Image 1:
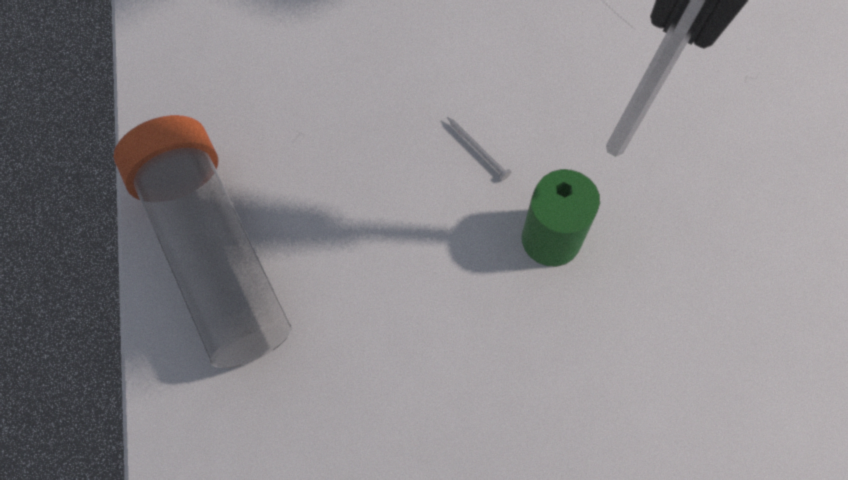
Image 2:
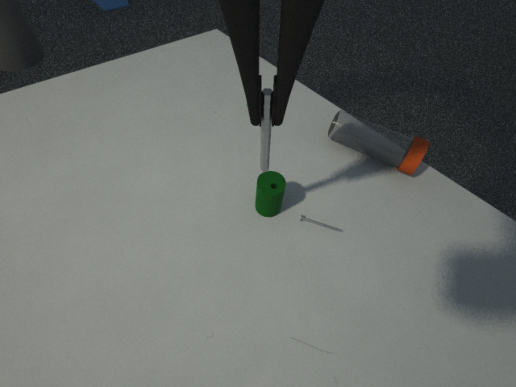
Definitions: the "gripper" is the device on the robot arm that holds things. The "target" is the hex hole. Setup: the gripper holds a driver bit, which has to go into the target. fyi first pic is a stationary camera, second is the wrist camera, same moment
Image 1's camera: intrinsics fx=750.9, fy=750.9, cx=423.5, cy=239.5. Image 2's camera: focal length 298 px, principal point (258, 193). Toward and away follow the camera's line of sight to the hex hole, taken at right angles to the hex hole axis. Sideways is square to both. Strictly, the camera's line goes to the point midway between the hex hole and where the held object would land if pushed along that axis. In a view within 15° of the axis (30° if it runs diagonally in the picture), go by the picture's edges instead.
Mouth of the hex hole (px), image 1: (564, 189)
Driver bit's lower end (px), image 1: (614, 150)
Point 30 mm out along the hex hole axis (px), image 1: (580, 141)
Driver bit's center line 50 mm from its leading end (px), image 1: (685, 22)
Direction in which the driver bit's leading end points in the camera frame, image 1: [-0.12, 0.50, 0.86]
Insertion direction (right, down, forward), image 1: [0.01, 0.40, 0.92]
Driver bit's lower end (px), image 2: (264, 169)
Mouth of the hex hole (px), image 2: (274, 185)
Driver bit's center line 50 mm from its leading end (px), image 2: (266, 115)
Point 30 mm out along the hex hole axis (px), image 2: (278, 156)
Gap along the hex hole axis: 24 mm
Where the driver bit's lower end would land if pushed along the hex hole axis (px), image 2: (262, 191)
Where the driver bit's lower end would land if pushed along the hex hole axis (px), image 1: (597, 187)

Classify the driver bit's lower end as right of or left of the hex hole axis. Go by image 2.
Left

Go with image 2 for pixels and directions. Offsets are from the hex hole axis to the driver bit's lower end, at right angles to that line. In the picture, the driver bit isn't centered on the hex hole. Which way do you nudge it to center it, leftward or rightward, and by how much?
Rightward, 8 mm

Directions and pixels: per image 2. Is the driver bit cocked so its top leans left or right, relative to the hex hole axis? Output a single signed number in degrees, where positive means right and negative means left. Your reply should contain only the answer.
-2

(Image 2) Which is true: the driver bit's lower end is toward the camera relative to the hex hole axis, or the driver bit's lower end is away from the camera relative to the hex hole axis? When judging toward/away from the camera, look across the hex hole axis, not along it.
Toward

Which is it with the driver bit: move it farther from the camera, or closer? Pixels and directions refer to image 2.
Move it farther from the camera, 7 mm.

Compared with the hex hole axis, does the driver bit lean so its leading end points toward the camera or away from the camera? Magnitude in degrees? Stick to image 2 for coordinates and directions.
Away, 10 degrees

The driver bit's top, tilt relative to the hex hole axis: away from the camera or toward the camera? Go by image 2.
Toward

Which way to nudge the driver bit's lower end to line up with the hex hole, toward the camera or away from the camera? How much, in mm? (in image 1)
Toward, 5 mm
